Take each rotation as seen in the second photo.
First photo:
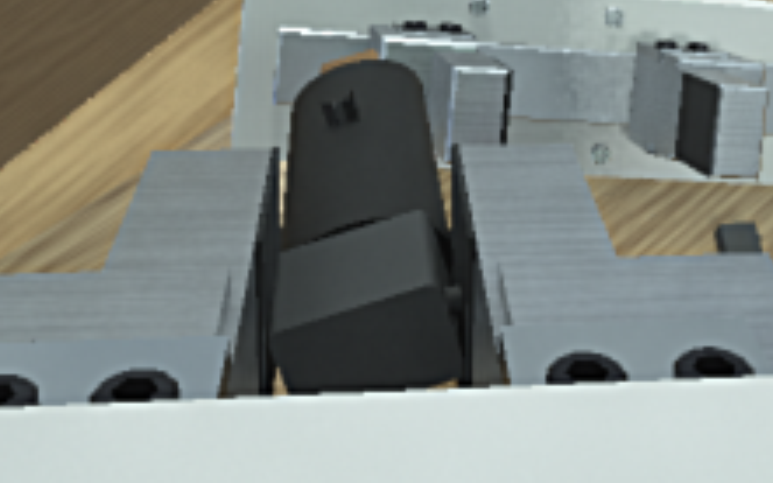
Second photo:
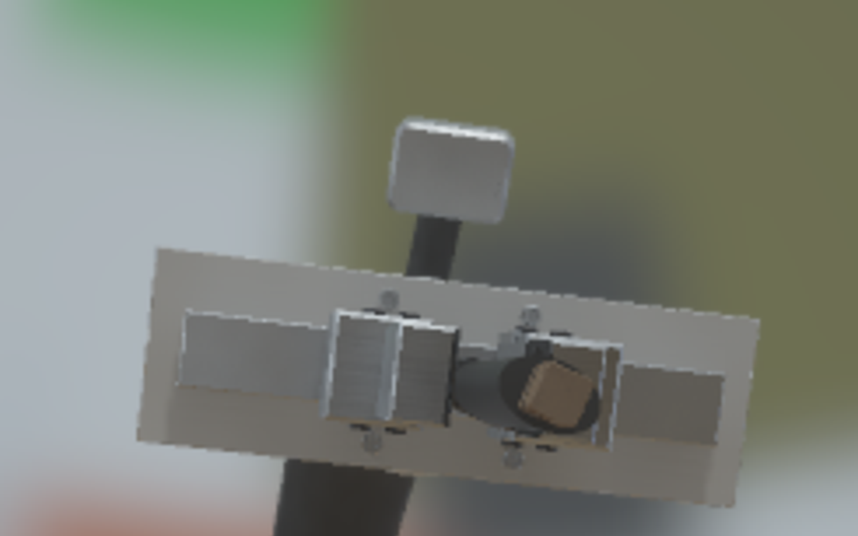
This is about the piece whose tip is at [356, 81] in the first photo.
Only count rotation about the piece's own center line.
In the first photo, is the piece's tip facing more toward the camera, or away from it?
Away
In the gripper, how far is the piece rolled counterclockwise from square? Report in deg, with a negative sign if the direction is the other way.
-17
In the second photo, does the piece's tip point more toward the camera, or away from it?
Toward
